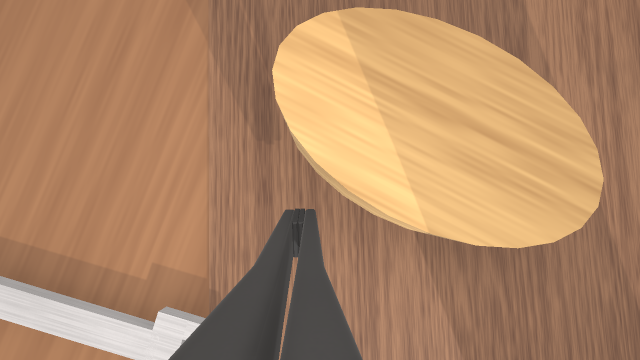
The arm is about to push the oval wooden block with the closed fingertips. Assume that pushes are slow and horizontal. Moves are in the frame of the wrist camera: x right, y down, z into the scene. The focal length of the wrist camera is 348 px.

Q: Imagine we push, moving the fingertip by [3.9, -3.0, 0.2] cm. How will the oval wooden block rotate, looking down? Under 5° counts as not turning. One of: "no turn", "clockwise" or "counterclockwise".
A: no turn
